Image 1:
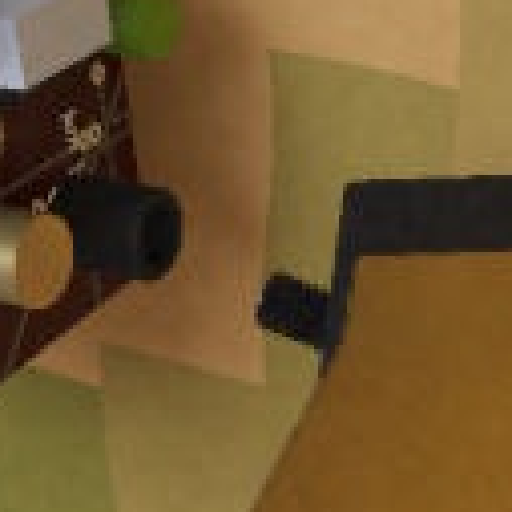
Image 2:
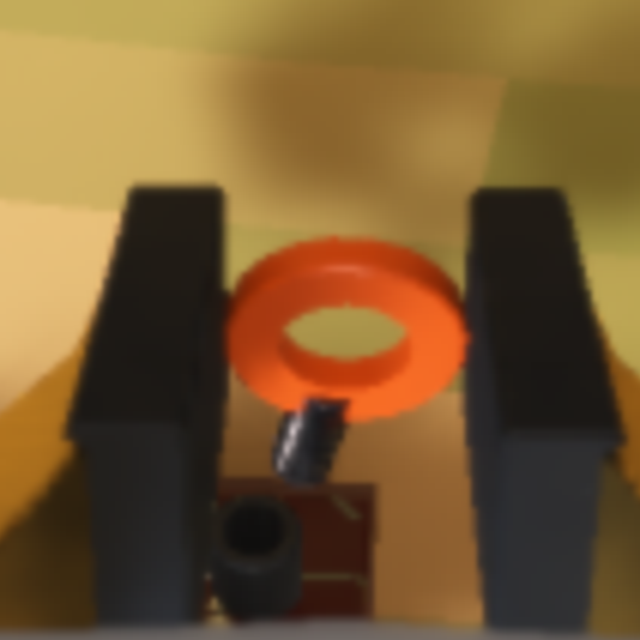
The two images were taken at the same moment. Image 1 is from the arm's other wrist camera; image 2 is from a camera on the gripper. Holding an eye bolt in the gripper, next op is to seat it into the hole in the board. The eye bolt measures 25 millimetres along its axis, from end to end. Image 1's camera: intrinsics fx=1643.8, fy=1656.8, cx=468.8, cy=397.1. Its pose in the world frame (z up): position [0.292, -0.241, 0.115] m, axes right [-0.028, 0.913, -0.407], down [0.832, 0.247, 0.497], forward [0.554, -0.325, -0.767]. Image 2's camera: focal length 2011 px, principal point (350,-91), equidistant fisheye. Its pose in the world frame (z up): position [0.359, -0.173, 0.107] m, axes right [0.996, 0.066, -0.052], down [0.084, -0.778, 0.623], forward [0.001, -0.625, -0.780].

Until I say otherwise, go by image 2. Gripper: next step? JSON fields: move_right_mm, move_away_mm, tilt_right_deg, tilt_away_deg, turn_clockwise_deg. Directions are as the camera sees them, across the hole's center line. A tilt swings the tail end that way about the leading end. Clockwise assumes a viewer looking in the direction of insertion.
{"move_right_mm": -3.9, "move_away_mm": 0.2, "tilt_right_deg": -12, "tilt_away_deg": 0, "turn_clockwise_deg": 0}
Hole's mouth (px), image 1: (160,236)
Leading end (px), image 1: (268,298)
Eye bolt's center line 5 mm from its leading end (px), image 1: (323,320)
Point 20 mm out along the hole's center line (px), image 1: (379,279)
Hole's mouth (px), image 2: (254,529)
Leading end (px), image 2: (300,461)
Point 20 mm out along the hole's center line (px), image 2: (246,379)
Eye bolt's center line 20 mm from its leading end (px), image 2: (357,299)
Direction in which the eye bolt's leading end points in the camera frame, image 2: [-0.22, 0.77, 0.61]
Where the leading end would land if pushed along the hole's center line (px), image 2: (301,530)
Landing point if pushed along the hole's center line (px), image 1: (167,277)

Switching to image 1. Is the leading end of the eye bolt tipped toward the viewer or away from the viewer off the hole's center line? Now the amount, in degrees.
Toward, 7°
